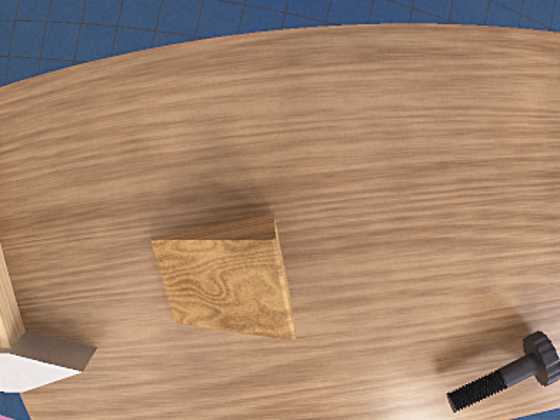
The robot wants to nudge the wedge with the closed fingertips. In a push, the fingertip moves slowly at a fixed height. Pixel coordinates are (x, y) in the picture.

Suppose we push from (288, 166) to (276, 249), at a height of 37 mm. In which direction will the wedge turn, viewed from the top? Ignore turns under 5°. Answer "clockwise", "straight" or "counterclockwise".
clockwise
